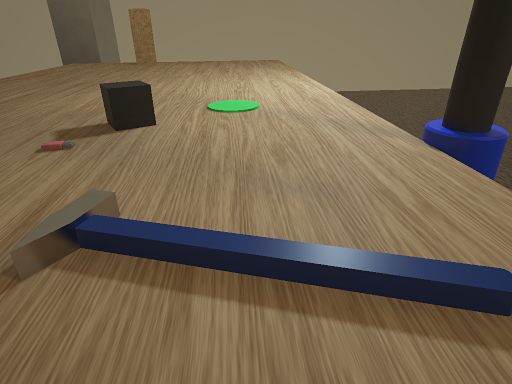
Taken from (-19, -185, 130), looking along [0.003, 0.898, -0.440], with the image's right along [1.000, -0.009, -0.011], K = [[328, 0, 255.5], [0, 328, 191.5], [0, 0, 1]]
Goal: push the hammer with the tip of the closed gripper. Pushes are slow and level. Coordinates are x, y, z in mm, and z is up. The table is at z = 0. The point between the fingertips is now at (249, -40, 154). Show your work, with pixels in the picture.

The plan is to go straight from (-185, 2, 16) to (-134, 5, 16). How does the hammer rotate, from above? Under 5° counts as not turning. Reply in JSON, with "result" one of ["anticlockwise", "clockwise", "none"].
Center of mass: (105, 228)
Path: (5, 225) to (84, 221)
Looking along the push, its line passes 1 mm left of the center of mass.
That leaves almost no lever to turn it.
Answer: {"result": "none"}
